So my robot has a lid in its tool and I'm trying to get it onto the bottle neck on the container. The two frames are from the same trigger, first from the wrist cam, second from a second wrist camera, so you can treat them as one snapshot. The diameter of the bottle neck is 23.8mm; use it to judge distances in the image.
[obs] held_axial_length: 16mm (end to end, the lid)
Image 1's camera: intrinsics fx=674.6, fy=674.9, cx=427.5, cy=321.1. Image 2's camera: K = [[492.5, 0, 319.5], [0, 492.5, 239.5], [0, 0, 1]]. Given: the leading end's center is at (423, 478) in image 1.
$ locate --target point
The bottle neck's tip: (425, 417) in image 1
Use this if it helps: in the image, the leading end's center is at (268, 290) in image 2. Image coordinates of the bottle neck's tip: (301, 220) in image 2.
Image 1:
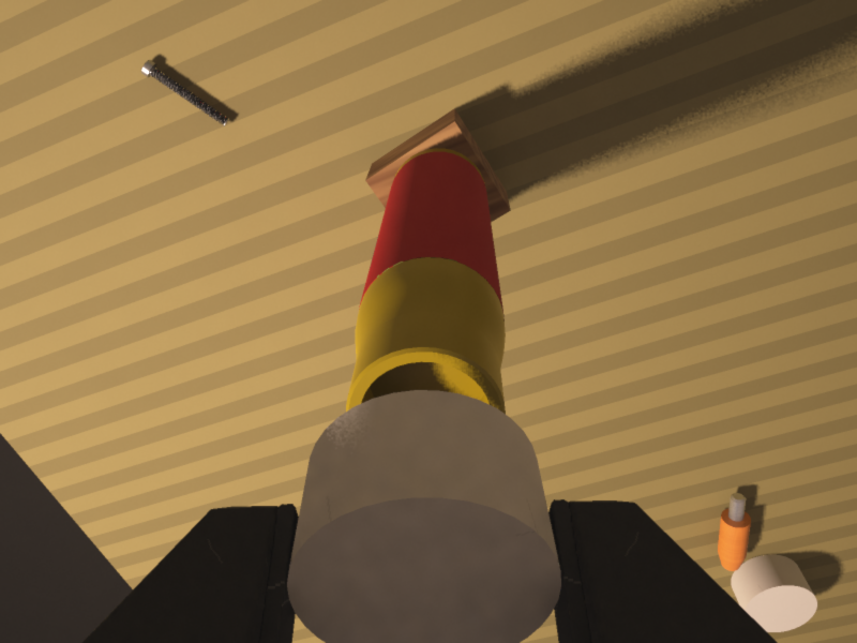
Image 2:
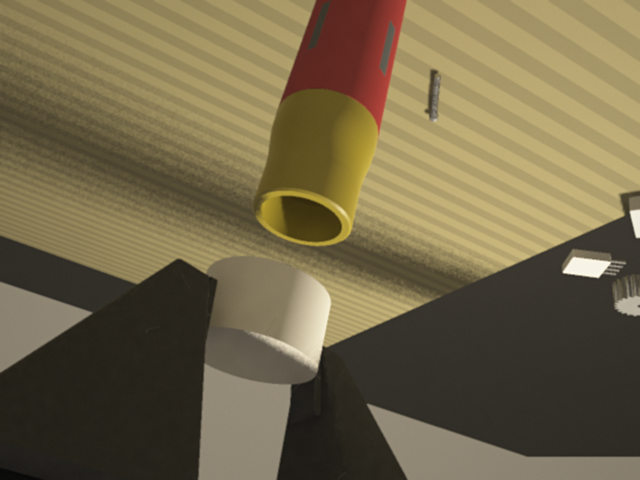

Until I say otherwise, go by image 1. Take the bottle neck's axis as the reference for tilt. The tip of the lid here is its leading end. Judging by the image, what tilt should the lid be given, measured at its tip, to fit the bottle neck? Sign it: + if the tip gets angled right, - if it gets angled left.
3.0°
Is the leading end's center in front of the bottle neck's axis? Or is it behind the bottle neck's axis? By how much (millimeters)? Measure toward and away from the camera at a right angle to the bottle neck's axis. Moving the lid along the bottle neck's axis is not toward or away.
in front, 4.2 mm
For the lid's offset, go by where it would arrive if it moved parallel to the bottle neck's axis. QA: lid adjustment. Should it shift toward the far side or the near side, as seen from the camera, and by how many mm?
Far side, 4.2 mm
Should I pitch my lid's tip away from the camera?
Yes.
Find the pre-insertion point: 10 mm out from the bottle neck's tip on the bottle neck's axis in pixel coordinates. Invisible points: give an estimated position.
(422, 462)
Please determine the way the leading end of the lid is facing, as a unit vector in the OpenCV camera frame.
[-0.02, -0.55, 0.84]
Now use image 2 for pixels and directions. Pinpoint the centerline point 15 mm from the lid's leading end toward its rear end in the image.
(250, 354)
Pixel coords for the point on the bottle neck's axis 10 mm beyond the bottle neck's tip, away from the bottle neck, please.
(290, 257)
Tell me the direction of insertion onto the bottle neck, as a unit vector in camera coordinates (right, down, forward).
[0.21, -0.85, 0.48]
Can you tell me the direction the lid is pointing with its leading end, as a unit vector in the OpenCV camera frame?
[0.19, -0.81, 0.56]
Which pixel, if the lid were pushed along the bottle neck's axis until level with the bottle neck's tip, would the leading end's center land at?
(288, 223)
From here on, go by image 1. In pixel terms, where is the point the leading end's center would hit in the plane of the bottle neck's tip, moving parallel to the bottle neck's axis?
(428, 394)
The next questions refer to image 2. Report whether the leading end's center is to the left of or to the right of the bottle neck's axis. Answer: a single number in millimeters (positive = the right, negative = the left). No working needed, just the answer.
-2.7
